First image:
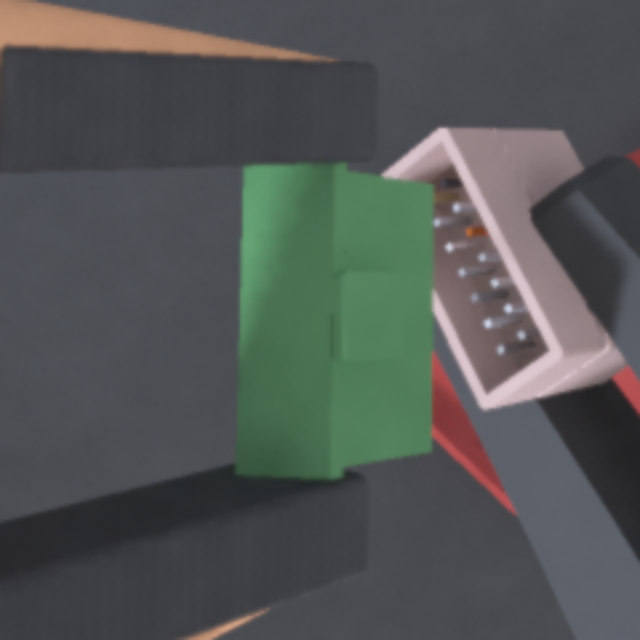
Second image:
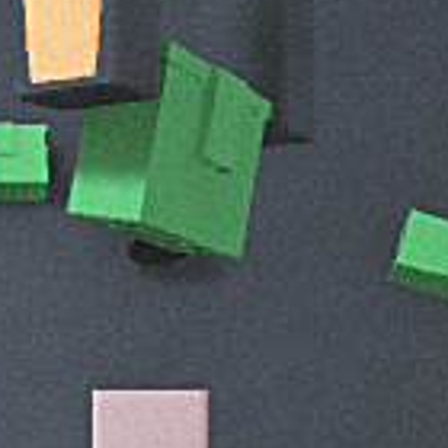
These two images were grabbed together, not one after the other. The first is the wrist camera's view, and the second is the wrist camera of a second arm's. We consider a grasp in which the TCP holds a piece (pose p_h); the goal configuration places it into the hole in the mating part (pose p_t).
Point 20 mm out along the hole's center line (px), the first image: (338, 278)

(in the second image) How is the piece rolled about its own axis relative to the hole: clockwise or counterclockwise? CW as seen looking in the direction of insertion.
Clockwise

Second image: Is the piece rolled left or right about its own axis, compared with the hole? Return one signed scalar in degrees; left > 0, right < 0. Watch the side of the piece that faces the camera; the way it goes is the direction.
30
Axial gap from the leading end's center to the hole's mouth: 16.1 mm

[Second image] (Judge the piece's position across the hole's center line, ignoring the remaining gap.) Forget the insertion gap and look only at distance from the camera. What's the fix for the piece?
Move it away from the camera.

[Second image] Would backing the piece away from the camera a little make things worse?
No
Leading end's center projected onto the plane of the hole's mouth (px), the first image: (491, 302)

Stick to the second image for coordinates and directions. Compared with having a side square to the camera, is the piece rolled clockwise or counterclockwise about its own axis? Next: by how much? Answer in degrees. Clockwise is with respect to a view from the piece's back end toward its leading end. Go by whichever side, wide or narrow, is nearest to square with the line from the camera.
Clockwise, 29°
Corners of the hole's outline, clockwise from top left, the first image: (383, 187), (441, 140), (550, 350), (486, 395)
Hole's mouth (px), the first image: (463, 265)
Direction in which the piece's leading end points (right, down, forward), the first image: [0.43, 0.18, 0.88]
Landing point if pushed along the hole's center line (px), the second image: (158, 390)

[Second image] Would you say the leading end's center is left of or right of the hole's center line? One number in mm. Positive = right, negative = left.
1.1

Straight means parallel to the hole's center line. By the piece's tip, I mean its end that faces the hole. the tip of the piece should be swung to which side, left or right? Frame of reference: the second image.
right

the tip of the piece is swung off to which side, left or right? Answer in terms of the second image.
left
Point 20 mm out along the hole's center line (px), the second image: (148, 208)

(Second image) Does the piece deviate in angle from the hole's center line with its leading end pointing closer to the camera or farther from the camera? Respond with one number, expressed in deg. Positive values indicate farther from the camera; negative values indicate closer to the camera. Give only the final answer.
0
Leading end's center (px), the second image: (158, 238)
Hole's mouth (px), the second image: (147, 390)

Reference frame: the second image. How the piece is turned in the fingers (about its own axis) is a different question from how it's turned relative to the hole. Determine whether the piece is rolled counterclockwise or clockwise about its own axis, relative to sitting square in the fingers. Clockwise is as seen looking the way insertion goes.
Counterclockwise
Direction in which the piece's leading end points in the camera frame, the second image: [-0.18, 0.98, -0.12]
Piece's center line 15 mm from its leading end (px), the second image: (182, 103)
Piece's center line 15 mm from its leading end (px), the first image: (308, 316)
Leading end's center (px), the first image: (393, 315)

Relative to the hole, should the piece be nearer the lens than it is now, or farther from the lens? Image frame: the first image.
Farther

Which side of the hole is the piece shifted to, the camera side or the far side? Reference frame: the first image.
The camera side, 3.0 mm.
